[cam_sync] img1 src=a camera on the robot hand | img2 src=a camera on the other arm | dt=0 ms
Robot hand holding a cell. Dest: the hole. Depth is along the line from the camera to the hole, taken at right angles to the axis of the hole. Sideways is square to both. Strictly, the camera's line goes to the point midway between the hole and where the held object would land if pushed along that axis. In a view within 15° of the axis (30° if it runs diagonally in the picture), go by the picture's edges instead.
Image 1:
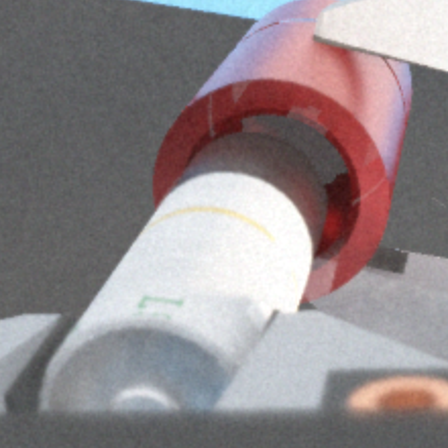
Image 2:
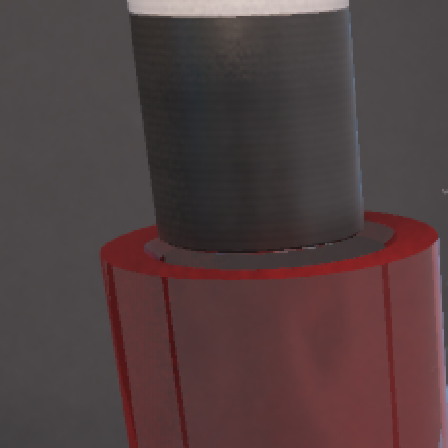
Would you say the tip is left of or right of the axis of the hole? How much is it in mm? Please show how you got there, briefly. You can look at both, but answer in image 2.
Tip at [263, 234], hole at [273, 240]
Gap along the axis ≈ 0.2 mm
Pushed straight in, it lands at [263, 236]
Its miss has a component of 9.1 px left
Scale that way ≈ 14.52 px/mm
Offset = 9.1 / 14.52 = 0.6 mm
=> left, 0.6 mm
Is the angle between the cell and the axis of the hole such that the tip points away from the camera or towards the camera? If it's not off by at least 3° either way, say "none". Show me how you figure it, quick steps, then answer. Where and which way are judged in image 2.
If it were straight, the cell would be seen about 79° from end-on
It's seen about 79° from end-on
Its tail end leans 79 - 79 = 0°
=> none
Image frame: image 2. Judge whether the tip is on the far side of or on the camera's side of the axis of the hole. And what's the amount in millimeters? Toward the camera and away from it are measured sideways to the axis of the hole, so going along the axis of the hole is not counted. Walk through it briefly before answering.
Image 2: tip at [263, 234], hole at [273, 240]
Image 1: tip at [254, 202], hole at [271, 195]
Let g be the gap along the axis, d the offset away from image 2's camera, and s the offset to the right in image 2
s ≈ -0.6 mm
In image 2 it looks 0.5 mm out along the axis: 0.98 g + 0.2 d = 0.5
In image 1 it looks -1.2 mm across the axis (right is positive): -0.89 d - 0.46 s = -1.2
Solving: g = 0.2 mm, d = 1.7 mm
=> far side, 1.7 mm
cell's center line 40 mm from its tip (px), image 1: [175, 359]
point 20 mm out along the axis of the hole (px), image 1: [240, 261]
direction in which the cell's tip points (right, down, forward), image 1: [-0.02, -0.36, 0.93]
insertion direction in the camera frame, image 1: [-0.02, -0.36, 0.93]
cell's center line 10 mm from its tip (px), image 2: [248, 87]
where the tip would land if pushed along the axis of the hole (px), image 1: [254, 201]
